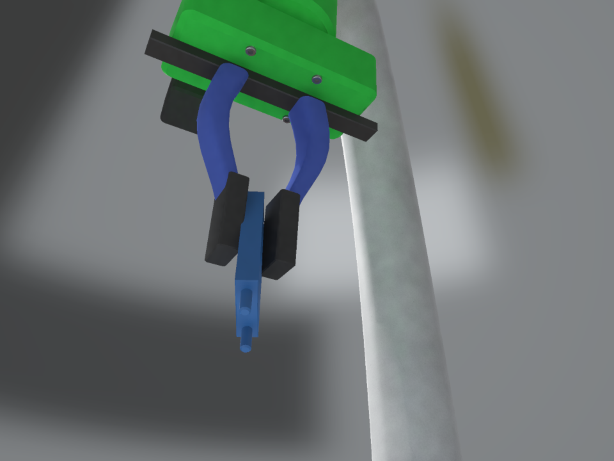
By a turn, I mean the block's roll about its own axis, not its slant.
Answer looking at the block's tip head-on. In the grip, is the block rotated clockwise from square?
no
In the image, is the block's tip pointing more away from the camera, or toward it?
toward
